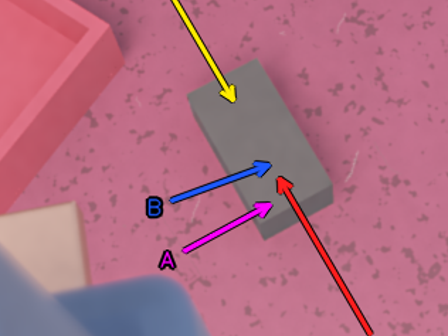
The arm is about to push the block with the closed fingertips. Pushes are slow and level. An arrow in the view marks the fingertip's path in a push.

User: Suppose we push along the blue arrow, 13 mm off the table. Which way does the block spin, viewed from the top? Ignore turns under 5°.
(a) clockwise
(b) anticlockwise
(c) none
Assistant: b
